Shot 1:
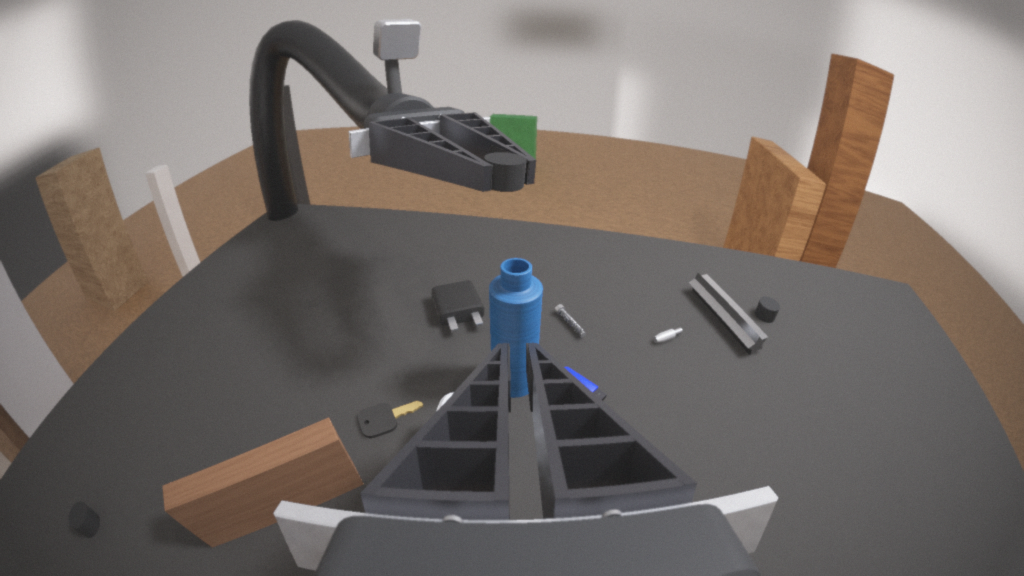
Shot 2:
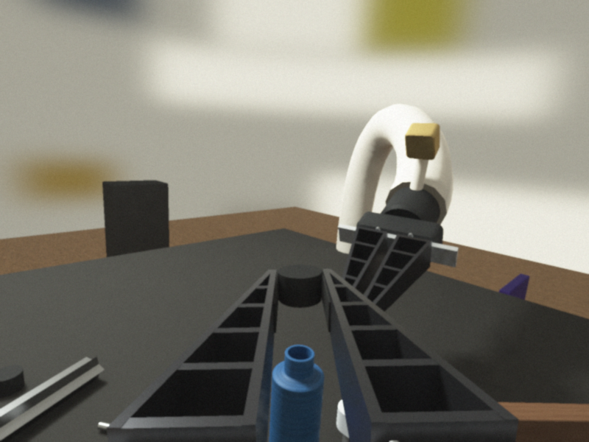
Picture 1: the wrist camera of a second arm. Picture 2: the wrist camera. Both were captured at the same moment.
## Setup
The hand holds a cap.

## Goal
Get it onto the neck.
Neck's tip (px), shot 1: [516, 266]
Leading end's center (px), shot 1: [503, 184]
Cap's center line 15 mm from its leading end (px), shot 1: [505, 160]
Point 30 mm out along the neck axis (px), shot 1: [517, 221]
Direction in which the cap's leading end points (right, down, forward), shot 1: [-0.08, 0.81, 0.57]
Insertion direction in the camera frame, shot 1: [-0.01, 0.81, 0.58]
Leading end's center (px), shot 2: [300, 299]
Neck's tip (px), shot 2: [299, 352]
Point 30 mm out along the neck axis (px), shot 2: [302, 309]
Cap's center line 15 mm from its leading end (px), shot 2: [299, 273]
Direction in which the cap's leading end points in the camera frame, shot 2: [0.01, 0.98, 0.18]
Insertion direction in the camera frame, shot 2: [-0.06, 0.98, 0.21]
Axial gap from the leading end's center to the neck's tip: 45.8 mm
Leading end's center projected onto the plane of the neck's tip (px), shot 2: [295, 371]
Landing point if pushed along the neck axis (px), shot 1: [503, 251]
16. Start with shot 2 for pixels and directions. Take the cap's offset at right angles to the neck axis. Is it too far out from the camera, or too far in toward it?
Too far in toward the camera, 19.4 mm.
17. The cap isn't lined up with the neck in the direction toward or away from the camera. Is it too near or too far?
Too near
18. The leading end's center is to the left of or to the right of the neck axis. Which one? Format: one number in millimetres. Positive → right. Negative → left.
-2.0
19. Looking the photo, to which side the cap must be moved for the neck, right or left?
Right
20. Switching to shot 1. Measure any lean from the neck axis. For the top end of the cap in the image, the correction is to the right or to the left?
left
